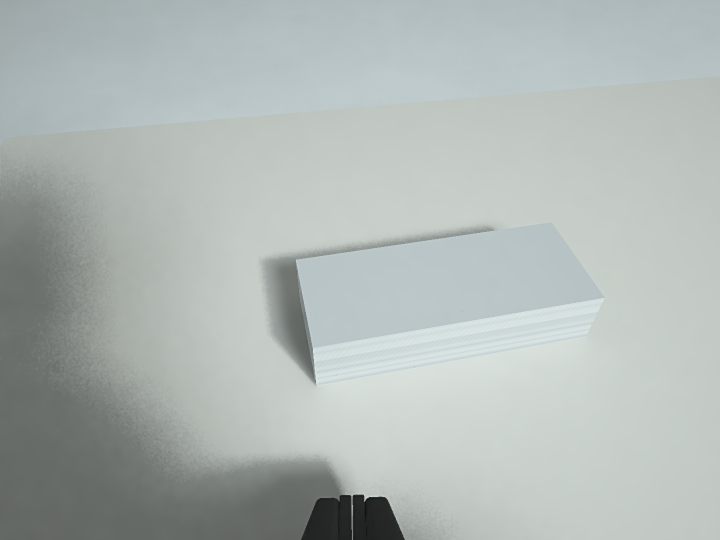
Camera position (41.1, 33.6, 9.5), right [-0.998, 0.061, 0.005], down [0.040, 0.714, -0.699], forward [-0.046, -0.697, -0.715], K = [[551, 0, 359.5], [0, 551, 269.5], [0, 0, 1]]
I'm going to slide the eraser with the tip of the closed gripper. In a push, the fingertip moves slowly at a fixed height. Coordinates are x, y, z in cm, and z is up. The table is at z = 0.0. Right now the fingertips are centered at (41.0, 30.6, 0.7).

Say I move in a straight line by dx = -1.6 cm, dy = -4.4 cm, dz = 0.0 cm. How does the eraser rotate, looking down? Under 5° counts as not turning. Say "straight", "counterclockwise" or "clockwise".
clockwise

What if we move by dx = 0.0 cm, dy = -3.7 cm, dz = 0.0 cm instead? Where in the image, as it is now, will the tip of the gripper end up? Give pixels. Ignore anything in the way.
(342, 338)

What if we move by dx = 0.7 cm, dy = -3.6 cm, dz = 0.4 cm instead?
(304, 334)
